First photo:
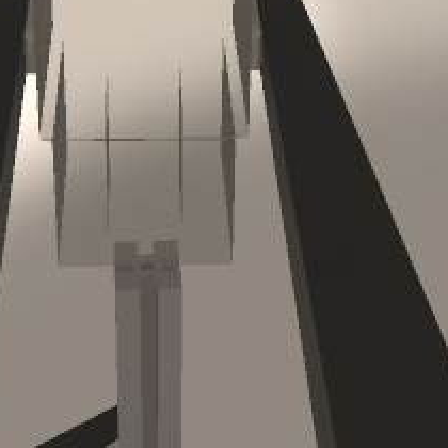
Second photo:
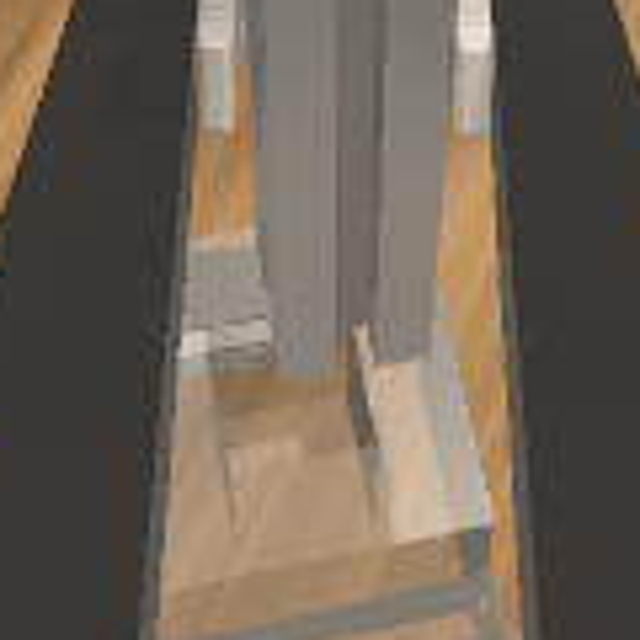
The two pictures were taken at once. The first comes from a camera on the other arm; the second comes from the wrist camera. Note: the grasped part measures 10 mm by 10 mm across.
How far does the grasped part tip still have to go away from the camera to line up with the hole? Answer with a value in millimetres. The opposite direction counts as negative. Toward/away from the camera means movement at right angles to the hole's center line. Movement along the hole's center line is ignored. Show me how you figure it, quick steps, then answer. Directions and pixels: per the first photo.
The first photo: tip at (147, 264), hole at (144, 205)
The second photo: tip at (341, 296), hole at (289, 386)
Let g be the gap along the axis, d the offset away from the first photo's camera, and s the offset to the right in the first photo
s ≈ 0.3 mm
In the first photo it looks 8.6 mm out along the axis: 0.76 g - 0.66 d = 8.6
In the second photo it looks 3.6 mm across the axis (right is positive): 0.99 d - 0.17 s = 3.6
Solving: g = 14.5 mm, d = 3.7 mm
Final answer: -3.7
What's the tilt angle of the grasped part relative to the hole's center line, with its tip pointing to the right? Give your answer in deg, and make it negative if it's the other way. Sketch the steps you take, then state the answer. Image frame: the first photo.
Tip at (147, 264)
30 mm back along its center line: (148, 408)
If it were straight, that would be at (148, 408)
The difference has a component of 0.0 px to the right
At about 6.16 px/mm, that's 0.0 / 6.16 = 0.0 mm
Its rear end leans asin(0.0 / 30) = 0° that way
Final answer: 0
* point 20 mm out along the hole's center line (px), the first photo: (145, 310)
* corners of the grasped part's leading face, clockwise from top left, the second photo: (255, 236), (401, 212), (430, 358), (279, 383)
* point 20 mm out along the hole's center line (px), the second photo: (286, 281)
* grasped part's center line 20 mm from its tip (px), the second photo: (342, 177)
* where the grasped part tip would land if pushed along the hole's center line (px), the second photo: (340, 372)
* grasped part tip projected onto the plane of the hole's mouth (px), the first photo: (146, 187)
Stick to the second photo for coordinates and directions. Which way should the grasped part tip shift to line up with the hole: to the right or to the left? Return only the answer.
left
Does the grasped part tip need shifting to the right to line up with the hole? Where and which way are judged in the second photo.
no
